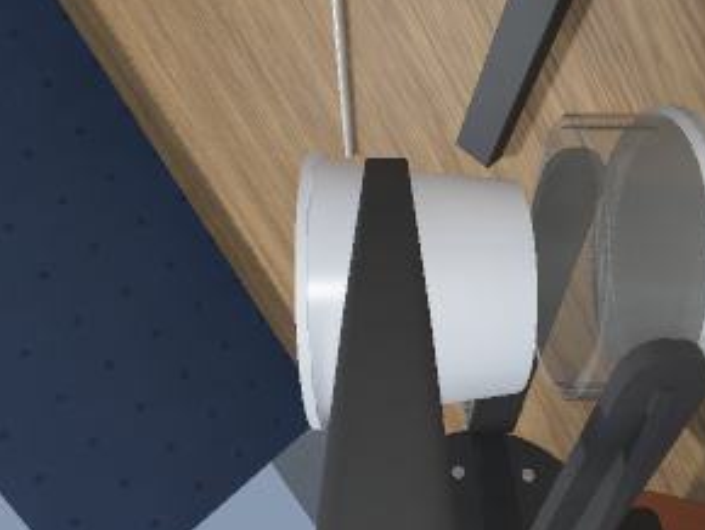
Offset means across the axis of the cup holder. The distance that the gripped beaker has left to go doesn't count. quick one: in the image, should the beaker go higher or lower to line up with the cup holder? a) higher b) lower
a
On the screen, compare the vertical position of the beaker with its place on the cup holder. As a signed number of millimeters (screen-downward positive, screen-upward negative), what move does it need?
-6.3 mm
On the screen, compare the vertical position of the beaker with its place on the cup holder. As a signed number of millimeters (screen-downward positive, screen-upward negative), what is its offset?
+6.3 mm
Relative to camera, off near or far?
Near
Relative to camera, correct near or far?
Far
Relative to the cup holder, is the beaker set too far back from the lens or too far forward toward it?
Too far forward toward the lens, 5.8 mm.
